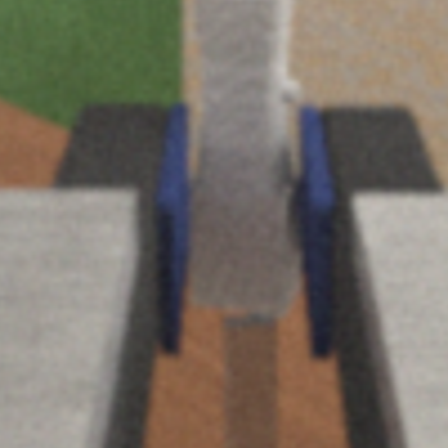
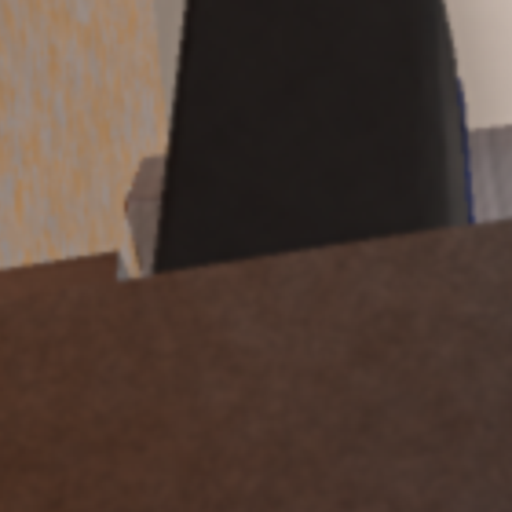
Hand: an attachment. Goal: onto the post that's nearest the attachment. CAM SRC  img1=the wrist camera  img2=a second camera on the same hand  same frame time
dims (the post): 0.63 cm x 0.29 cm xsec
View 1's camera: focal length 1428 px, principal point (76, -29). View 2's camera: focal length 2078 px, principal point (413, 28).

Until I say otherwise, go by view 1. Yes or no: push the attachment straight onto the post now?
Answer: No. Twist the attachment 24 deg counterclockwise, as seen from its rear end. Move the attachment 0.6 mm right and 3.3 mm closer to the camera. Then guide it straight on.
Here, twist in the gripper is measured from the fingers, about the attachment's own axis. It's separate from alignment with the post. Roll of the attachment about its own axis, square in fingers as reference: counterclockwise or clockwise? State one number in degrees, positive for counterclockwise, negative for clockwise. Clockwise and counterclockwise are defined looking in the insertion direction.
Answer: -15
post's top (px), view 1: (250, 319)
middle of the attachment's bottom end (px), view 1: (245, 298)
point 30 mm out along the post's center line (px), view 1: (249, 80)
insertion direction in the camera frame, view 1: [0.03, 0.98, 0.20]
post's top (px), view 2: (130, 295)
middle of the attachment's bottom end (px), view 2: (150, 255)
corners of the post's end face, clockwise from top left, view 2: (119, 250), (143, 308), (141, 340), (117, 282)
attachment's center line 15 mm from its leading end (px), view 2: (358, 222)
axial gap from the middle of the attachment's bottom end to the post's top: 1.3 mm
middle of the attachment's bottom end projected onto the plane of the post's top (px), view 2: (132, 258)
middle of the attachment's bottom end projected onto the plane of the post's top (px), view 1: (245, 307)
